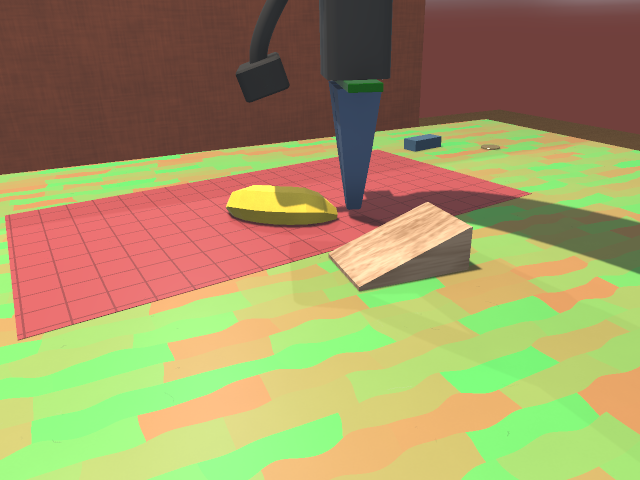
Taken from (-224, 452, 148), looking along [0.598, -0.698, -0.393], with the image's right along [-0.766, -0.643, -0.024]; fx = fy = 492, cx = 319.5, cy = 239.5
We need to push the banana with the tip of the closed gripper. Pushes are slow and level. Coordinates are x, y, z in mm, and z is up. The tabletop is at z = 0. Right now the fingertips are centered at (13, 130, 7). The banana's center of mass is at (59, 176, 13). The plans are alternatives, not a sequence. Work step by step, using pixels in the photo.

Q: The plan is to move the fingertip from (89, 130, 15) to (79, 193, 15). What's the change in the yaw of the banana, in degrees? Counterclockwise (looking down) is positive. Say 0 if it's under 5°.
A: Center of mass: (276, 205)
Path: (288, 184) to (245, 203)
Looking along the push, its line passes 22 mm right of the center of mass.
Pushing on the right turns it counterclockwise.
Answer: 35

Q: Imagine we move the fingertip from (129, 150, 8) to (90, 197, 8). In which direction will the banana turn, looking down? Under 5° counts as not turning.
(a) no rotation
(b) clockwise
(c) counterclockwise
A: Center of mass: (276, 205)
Path: (244, 189) to (234, 210)
Looking along the push, its line passes 37 mm right of the center of mass.
Pushing on the right turns it counterclockwise.
Answer: c

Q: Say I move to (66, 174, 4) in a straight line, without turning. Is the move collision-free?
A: Path of the gripper's tip: (353, 207) to (273, 212)
Height above the table: 7 mm to 4 mm
After 10 mm, a finger hits the banana at (335, 207).
Answer: No

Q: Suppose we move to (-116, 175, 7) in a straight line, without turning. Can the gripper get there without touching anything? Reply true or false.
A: Path of the gripper's tip: (353, 207) to (474, 266)
Height above the table: 7 mm to 7 mm
After 60 mm, a finger hits the wooden wedge at (412, 210).
Answer: false
